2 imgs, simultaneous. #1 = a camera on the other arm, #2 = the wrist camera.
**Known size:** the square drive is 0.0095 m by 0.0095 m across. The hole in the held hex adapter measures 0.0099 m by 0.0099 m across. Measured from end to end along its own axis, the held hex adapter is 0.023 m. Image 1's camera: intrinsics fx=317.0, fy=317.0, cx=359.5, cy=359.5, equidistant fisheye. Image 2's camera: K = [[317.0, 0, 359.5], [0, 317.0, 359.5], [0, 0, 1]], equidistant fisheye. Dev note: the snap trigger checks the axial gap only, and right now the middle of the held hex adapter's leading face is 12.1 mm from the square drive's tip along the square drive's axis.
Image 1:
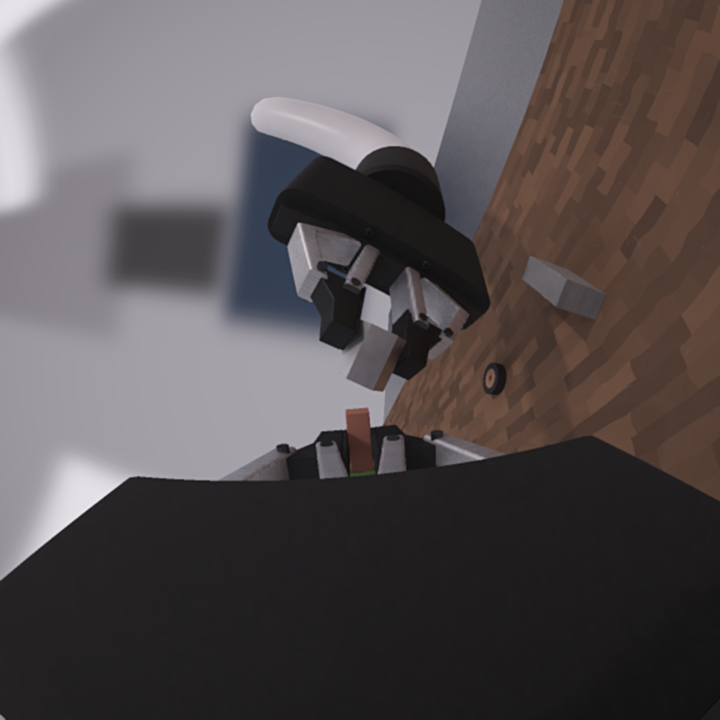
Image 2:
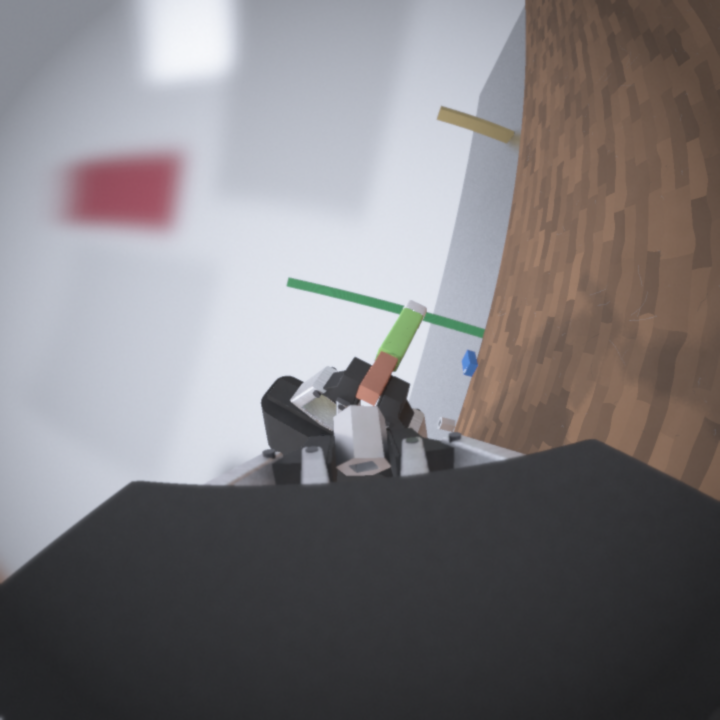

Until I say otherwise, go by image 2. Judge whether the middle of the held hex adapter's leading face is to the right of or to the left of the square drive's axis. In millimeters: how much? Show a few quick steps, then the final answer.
Leading end at [359, 417], square drive at [367, 395]
Gap along the axis ≈ 12.1 mm
Pushed straight on, it lands at [370, 397]
Its miss has a component of 3.6 px to the right
Scale that way ≈ 2.25 px/mm
Offset = 3.6 / 2.25 = 1.6 mm
=> 1.6 mm right

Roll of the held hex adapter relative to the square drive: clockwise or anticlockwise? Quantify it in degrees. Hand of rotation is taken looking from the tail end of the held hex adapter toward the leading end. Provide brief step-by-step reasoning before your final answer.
Across its leading end, its midline runs from [338, 422] to [380, 411]
Matched to the square drive, that would run from [337, 416] to [381, 417]
So it's rolled about 30° anticlockwise
=> 30° anticlockwise

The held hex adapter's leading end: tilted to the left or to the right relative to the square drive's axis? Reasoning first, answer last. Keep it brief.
Leading end at [359, 417]
20 mm back along its center line: [363, 461]
If it were straight, that would be at [338, 454]
The difference has a component of 25.5 px to the right
At about 2.57 px/mm, that's 25.5 / 2.57 = 9.9 mm
Its tail end leans asin(9.9 / 20) = 30° that way, so its leading end points to the left
=> Left
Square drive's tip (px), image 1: [357, 410]
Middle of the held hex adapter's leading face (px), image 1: [358, 381]
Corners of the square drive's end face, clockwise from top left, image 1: [345, 409], [368, 407], [369, 412], [345, 414]
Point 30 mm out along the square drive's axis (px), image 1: [350, 336]
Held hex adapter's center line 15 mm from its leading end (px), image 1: [374, 347]
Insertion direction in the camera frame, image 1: [0.08, 0.99, 0.06]
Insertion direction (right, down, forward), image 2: [0.41, -0.62, 0.67]
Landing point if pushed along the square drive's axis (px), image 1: [361, 410]

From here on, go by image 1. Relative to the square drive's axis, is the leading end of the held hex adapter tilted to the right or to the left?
Left

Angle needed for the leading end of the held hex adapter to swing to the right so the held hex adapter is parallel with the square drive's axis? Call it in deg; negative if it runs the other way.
+30
